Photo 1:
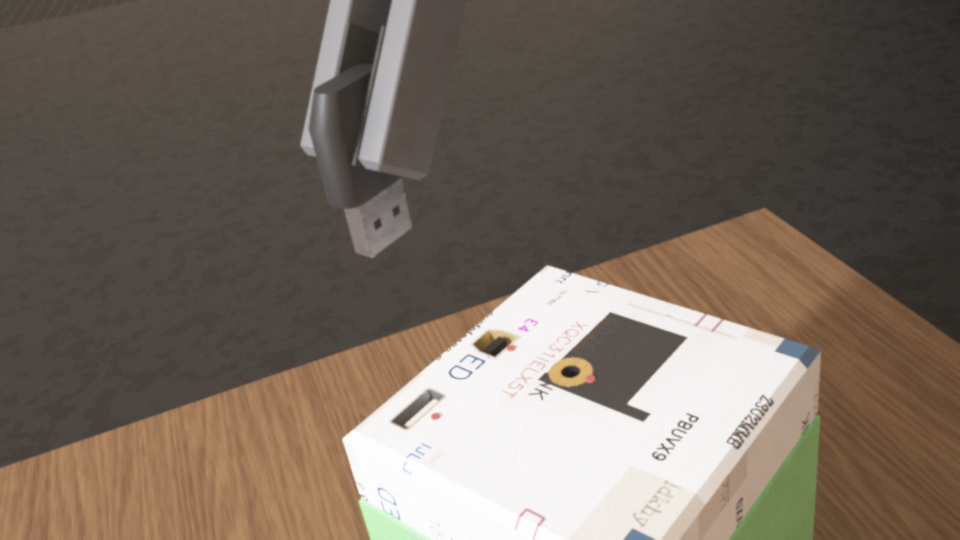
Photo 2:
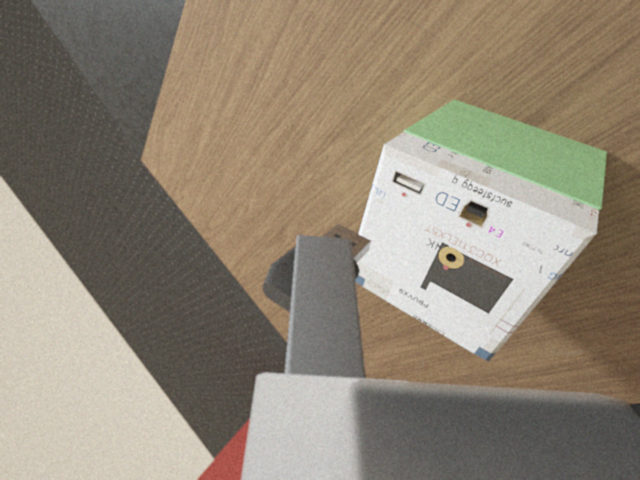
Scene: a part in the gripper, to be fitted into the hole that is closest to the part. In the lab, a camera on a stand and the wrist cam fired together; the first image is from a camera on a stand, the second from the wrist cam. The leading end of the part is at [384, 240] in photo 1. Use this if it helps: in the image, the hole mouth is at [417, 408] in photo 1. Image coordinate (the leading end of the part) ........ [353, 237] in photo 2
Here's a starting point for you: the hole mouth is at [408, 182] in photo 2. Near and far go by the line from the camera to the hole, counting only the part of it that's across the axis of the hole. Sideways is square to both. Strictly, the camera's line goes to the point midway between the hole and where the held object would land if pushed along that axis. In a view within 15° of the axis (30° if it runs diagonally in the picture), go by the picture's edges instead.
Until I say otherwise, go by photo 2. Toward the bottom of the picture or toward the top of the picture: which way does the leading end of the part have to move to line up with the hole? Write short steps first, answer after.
Tip at [353, 237], hole at [408, 182]
Gap along the axis ≈ 42.8 mm
Pushed straight in, it lands at [410, 186]
Its miss has a component of 4.0 px toward the bottom of the picture
Scale that way ≈ 2.61 px/mm
Offset = 4.0 / 2.61 = 1.5 mm
Answer: Up
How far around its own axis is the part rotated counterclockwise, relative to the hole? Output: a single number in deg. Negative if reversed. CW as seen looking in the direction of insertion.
3
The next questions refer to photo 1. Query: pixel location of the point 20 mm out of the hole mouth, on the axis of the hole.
[399, 335]
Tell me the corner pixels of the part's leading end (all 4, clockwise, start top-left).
[355, 253], [396, 223], [413, 227], [372, 258]
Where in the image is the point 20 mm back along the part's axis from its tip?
[361, 147]
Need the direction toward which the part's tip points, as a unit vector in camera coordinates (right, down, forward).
[0.15, 0.83, 0.54]
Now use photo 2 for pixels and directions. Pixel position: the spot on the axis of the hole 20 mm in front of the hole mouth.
[384, 203]
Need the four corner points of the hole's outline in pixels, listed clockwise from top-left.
[395, 170], [425, 183], [420, 194], [392, 181]
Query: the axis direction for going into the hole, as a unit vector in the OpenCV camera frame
[0.57, -0.46, 0.68]
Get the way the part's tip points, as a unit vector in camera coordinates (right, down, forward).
[0.57, -0.46, 0.68]
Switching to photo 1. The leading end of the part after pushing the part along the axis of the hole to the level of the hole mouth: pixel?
[424, 407]
